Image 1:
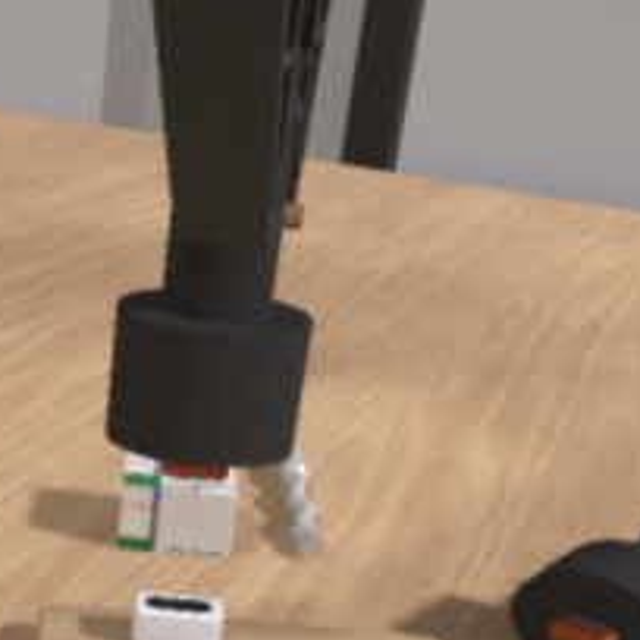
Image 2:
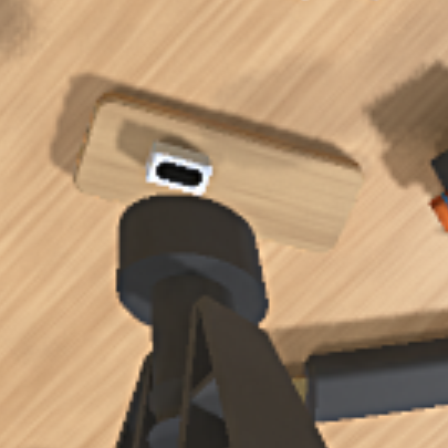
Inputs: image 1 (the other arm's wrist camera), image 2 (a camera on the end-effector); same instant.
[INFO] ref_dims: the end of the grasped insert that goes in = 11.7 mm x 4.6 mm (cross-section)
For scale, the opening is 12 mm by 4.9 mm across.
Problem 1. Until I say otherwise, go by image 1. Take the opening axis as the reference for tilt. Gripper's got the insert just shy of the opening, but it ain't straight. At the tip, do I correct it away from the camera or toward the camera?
Toward
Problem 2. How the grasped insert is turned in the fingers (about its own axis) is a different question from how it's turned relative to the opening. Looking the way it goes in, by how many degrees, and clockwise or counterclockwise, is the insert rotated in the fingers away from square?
It's rotated 17° counterclockwise away from square.
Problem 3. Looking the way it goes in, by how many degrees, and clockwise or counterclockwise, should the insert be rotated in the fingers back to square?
It should be rotated 17° clockwise back to square.
